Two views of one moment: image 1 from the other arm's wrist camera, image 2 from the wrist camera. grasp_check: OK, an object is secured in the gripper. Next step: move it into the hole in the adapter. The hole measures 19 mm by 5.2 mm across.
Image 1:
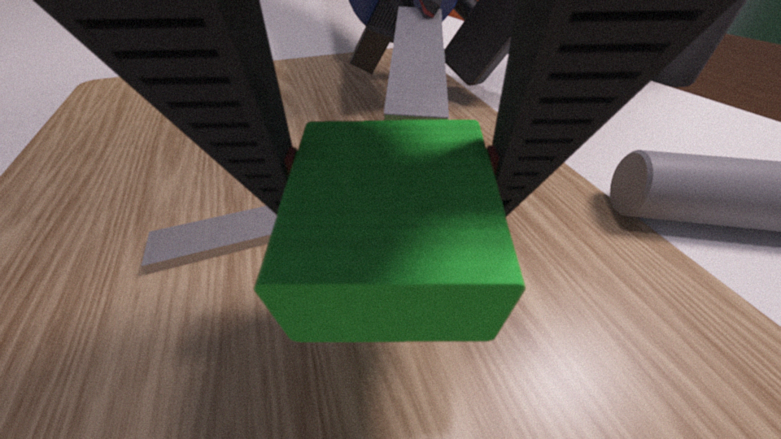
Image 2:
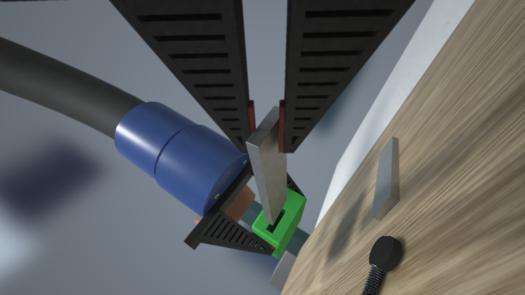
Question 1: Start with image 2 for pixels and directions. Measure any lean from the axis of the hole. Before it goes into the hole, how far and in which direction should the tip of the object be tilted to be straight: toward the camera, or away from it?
2° toward the camera
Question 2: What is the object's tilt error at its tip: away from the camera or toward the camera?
The tip is off by 2° away from the camera.
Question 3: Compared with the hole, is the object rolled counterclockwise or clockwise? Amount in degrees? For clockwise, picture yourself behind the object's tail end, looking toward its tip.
Counterclockwise, 2°
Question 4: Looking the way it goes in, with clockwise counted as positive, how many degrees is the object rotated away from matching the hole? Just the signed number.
-2
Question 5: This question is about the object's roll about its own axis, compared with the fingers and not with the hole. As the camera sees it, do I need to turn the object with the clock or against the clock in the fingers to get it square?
against
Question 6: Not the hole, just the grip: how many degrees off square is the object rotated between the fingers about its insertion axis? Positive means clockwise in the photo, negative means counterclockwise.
30°
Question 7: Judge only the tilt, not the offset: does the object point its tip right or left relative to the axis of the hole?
Right
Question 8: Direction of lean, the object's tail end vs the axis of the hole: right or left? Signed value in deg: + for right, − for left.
-3
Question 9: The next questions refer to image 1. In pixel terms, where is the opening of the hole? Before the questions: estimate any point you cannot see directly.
[417, 159]
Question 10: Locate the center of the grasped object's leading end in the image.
[415, 122]
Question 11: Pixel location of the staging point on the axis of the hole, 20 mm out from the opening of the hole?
[415, 116]
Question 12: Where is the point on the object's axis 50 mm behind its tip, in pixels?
[418, 45]
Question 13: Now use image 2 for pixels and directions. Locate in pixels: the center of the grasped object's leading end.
[276, 210]
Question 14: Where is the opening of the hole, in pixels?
[276, 219]
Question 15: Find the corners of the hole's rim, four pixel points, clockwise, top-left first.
[280, 206], [286, 210], [272, 233], [266, 229]
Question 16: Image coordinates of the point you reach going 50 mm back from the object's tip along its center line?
[272, 172]
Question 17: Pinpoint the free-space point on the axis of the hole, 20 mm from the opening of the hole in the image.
[276, 208]
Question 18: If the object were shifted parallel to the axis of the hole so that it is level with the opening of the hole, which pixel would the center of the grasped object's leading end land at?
[276, 219]
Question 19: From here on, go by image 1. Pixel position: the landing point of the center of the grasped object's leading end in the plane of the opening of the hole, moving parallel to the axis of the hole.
[417, 159]
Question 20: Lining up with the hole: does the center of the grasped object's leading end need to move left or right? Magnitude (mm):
0.0 mm
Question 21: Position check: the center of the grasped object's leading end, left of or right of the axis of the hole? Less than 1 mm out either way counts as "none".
none
